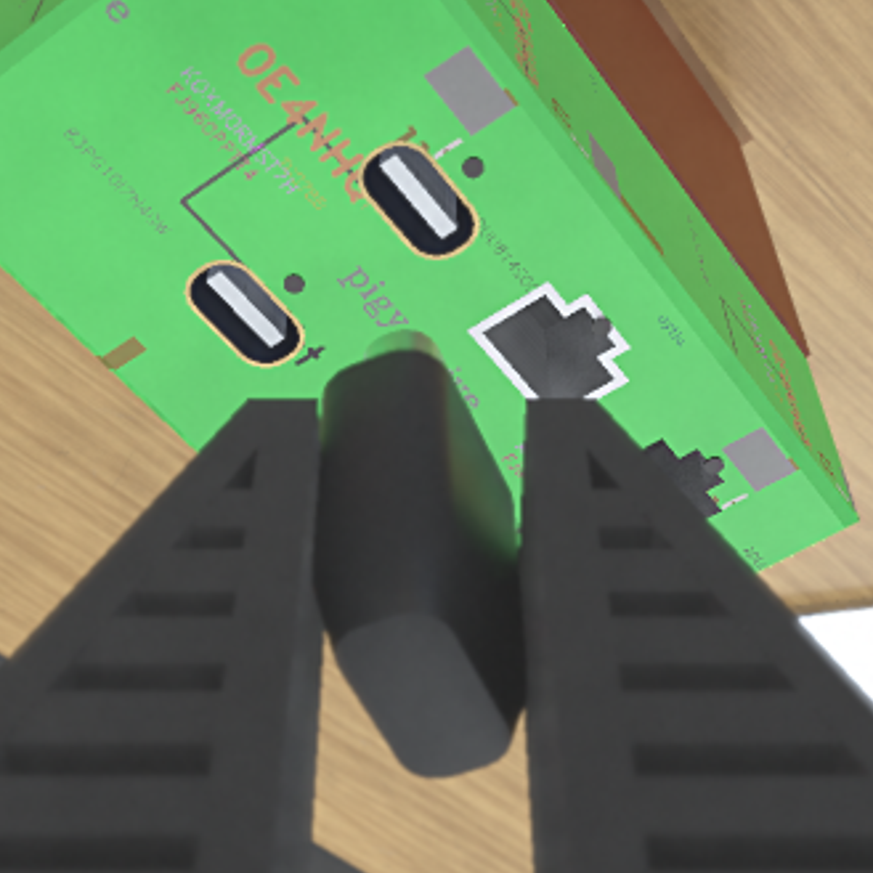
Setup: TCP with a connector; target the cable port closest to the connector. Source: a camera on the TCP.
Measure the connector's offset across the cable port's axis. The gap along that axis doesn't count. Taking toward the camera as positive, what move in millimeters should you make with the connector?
1.4 mm
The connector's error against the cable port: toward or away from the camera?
Away
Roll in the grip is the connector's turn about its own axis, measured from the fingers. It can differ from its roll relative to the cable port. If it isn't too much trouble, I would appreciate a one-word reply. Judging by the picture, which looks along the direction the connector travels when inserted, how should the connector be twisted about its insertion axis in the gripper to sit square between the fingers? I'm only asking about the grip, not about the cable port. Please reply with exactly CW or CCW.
CW
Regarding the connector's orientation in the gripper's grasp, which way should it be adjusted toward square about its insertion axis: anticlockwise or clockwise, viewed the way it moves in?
Clockwise
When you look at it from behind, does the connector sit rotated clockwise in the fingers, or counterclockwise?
counterclockwise
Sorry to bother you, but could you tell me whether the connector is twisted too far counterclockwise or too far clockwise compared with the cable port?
Clockwise
